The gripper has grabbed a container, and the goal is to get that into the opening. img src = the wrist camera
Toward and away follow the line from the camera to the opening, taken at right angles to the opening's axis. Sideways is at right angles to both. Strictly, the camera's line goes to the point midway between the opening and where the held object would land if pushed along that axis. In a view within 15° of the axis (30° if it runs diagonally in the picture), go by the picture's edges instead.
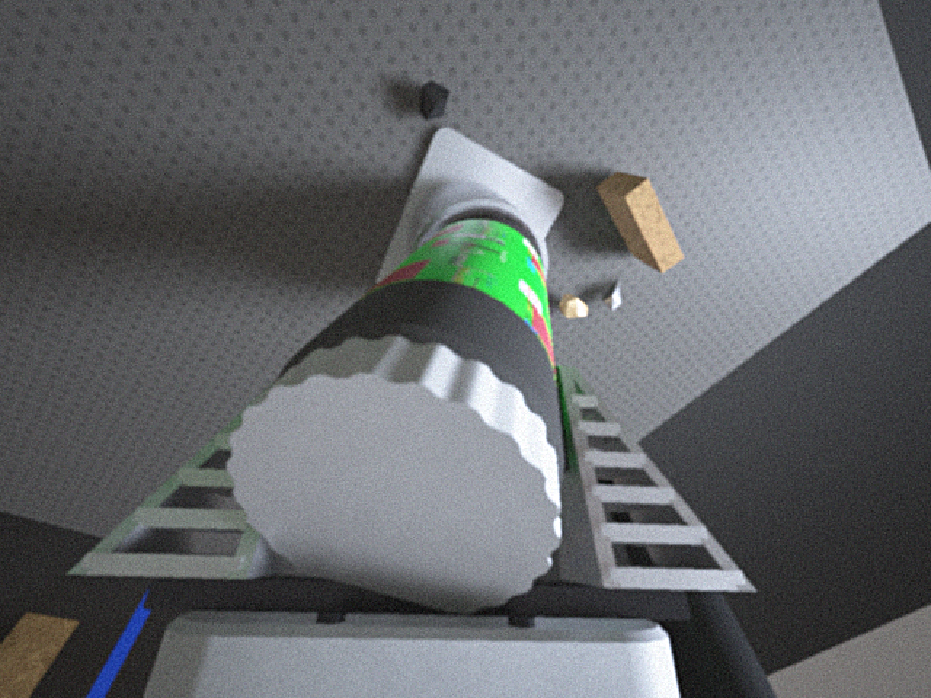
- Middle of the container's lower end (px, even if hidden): (482, 275)
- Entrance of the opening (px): (478, 274)
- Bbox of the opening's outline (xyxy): [416, 209, 538, 328]
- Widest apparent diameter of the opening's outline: 125 px
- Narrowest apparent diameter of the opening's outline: 116 px
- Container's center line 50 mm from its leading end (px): (468, 311)
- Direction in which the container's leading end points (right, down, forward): [0.15, -0.46, 0.87]
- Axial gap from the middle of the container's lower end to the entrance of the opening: 16 mm
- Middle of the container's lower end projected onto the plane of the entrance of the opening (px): (478, 265)
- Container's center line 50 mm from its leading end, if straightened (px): (502, 318)
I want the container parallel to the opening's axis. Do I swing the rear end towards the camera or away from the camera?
Away
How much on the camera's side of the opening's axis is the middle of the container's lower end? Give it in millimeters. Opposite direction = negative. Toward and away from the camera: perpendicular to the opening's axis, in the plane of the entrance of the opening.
5
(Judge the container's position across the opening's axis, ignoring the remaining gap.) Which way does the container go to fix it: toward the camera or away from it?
Away from the camera, 5 mm.
